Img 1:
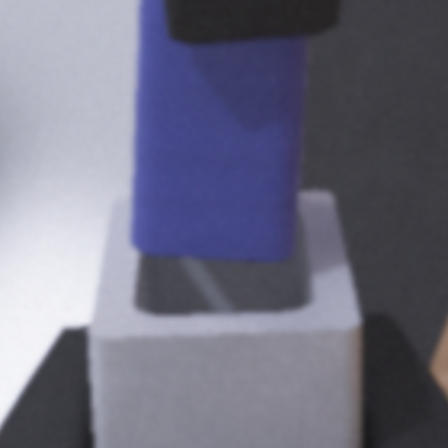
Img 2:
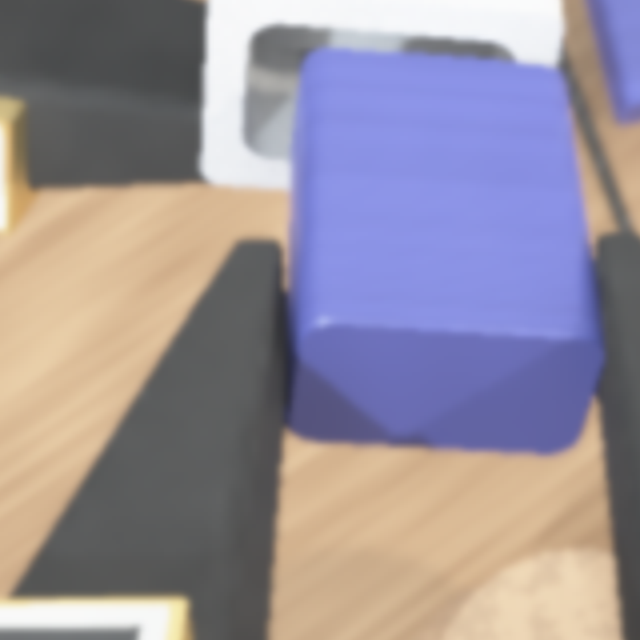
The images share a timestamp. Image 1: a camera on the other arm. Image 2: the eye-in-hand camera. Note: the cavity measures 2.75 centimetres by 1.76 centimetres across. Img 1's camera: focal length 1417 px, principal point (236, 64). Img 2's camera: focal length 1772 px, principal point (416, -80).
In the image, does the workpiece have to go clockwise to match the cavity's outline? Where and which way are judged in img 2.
No.
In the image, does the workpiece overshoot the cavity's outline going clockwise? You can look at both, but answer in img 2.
Yes.
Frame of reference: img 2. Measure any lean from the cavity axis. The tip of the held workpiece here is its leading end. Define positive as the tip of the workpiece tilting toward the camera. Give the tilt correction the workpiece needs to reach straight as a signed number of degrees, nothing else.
-5
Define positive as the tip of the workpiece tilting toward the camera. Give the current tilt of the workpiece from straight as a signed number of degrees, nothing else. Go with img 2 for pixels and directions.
5
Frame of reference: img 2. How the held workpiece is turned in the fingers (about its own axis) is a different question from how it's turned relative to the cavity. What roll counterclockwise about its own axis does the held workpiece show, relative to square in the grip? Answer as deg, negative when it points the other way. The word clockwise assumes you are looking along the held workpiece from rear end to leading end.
-10
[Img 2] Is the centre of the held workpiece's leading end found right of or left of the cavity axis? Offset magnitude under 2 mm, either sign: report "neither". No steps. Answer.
right
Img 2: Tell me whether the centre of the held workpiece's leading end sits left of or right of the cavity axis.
right
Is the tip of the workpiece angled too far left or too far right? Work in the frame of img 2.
Too far left
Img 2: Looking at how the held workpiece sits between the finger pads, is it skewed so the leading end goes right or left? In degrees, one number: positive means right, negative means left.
-2
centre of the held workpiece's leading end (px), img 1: (216, 216)
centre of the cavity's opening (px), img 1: (223, 255)
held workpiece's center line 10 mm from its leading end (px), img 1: (221, 126)
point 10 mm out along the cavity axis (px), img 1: (220, 165)
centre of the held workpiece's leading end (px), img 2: (426, 114)
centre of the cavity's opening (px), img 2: (377, 101)
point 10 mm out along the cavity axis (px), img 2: (374, 164)
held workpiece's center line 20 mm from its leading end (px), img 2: (436, 264)
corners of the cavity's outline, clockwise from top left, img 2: (247, 19), (521, 42), (500, 178), (239, 157)
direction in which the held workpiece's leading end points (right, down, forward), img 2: [-0.04, -0.60, 0.80]
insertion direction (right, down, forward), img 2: [0.01, -0.53, 0.85]
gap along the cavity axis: 2.3 mm
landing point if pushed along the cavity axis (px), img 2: (426, 100)
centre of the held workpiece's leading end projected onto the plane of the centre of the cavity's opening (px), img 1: (217, 237)
